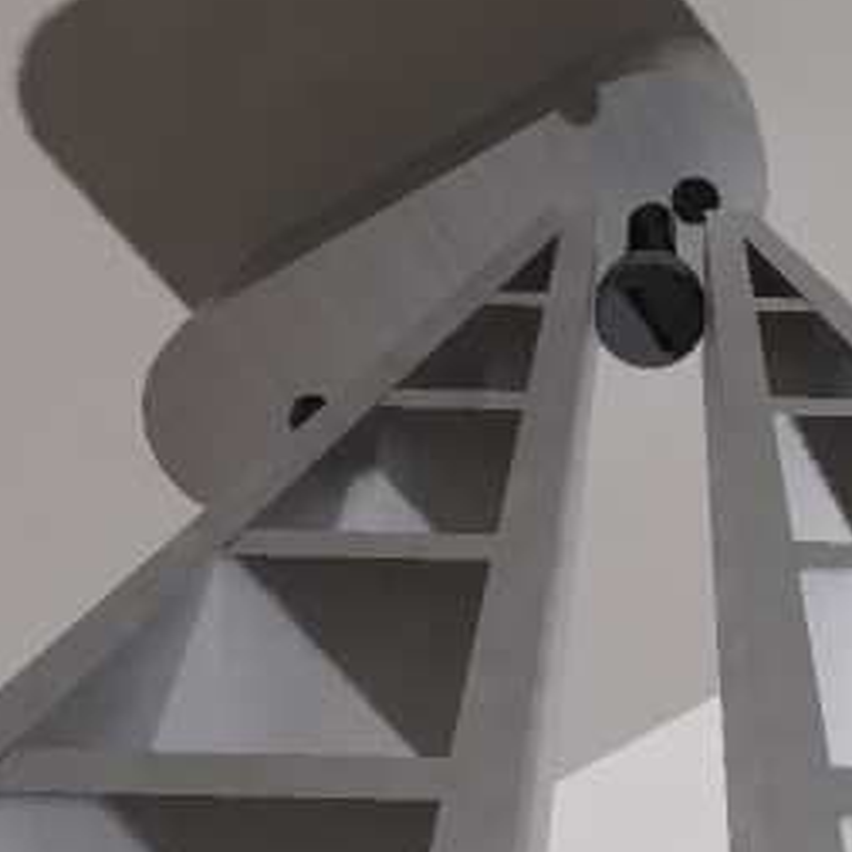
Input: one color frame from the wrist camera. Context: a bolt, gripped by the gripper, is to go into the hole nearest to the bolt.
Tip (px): (652, 225)
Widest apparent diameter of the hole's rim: 49 px
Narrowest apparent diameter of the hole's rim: 48 px
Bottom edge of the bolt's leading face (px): (652, 248)
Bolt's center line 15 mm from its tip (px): (651, 268)
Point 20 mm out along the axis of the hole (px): (695, 244)
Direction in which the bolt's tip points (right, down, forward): [0.00, -0.20, 0.98]
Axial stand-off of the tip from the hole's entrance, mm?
Unclear from nearly end-on: probably 4 to 25 mm. A look from the side would settle it.
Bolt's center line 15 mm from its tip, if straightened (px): (648, 261)
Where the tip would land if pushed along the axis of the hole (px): (654, 199)
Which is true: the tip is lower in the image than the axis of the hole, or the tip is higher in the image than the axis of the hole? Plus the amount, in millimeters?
0 mm
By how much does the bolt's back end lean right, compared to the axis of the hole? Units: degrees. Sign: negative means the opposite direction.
1.0
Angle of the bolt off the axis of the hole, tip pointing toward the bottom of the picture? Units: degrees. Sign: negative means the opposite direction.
-2.5
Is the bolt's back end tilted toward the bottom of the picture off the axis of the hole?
Yes
